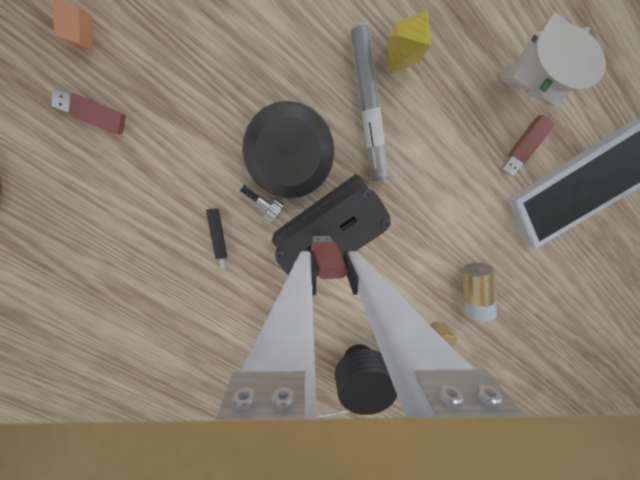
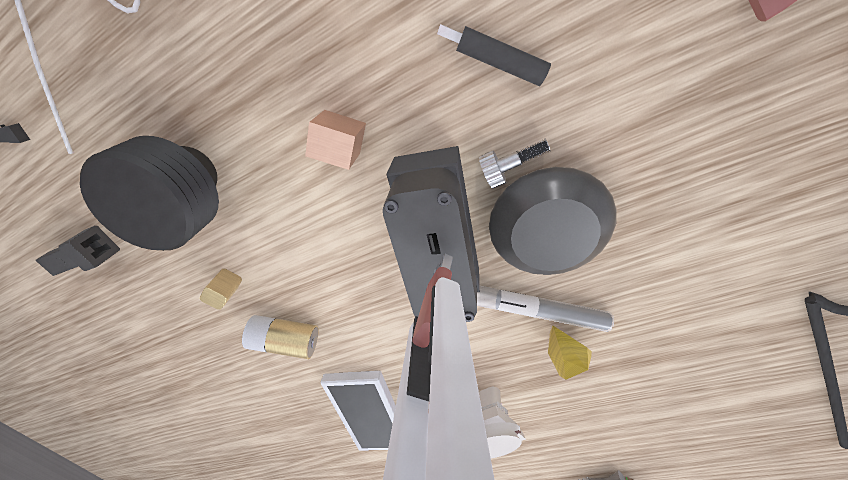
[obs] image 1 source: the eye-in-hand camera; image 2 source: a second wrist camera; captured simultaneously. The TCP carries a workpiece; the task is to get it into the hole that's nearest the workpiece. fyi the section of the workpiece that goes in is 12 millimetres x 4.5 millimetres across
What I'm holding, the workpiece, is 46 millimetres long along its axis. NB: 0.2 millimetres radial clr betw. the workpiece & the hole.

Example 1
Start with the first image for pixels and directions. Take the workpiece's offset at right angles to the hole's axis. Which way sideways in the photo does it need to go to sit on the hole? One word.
left

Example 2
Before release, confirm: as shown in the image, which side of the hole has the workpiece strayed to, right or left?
Right

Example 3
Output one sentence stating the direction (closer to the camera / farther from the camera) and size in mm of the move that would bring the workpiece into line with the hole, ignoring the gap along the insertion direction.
Move it 6.7 mm farther from the camera.

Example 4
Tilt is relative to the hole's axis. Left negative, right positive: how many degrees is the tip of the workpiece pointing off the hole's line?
-2°

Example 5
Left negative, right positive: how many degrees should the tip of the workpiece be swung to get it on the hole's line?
2°

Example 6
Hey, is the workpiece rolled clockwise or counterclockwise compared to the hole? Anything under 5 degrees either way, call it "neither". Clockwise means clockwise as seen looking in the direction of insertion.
clockwise

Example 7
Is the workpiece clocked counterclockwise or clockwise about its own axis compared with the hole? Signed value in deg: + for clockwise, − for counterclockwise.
+36

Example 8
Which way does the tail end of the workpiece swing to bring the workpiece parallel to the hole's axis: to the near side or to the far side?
near side

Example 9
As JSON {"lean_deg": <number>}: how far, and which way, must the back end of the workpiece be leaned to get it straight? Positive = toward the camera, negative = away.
{"lean_deg": 5}

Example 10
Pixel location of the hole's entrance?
[315, 246]

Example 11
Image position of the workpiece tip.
[321, 238]

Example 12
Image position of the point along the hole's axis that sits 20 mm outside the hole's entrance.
[316, 256]

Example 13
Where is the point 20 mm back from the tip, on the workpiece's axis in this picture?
[325, 251]

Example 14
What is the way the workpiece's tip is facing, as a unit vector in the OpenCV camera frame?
[-0.10, -0.43, 0.90]

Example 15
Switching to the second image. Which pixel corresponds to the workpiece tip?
[443, 263]

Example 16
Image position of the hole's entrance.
[433, 244]

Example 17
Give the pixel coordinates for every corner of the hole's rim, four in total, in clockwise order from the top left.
[426, 234], [436, 232], [441, 253], [431, 254]

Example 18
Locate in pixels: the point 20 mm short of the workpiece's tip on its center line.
[436, 290]

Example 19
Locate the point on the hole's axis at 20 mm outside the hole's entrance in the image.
[430, 269]

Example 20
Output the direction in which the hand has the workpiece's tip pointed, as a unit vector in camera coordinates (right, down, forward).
[0.20, -0.55, 0.81]

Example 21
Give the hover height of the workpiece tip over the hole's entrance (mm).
6.6

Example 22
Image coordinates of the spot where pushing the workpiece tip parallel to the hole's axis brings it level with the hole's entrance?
[444, 255]

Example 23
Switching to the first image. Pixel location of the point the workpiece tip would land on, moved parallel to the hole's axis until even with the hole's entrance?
[320, 235]
